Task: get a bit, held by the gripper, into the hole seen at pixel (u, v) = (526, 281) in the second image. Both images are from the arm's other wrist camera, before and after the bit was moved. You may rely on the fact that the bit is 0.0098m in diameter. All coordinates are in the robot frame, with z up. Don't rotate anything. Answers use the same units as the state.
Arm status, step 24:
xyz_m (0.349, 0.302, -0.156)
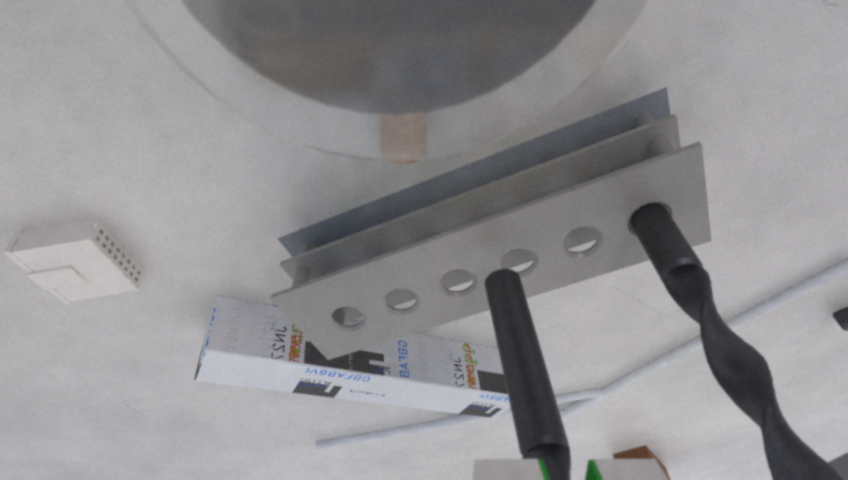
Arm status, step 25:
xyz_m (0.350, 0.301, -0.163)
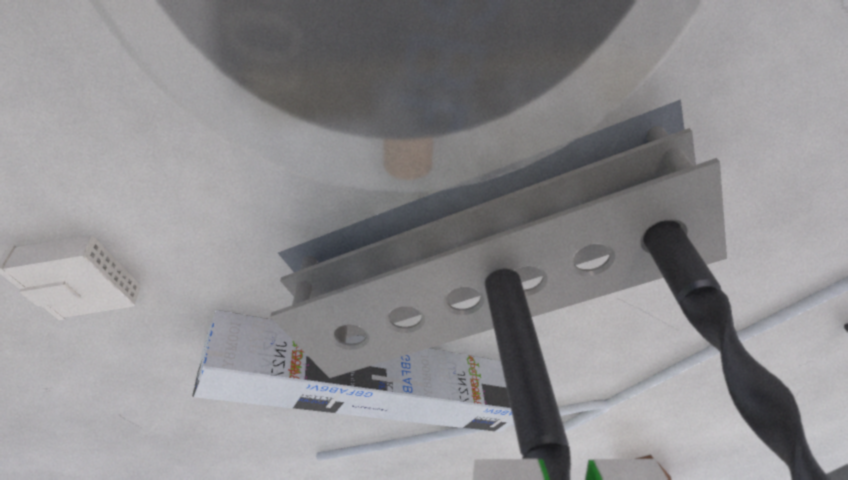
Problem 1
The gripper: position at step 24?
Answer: (0.349, 0.302, -0.156)
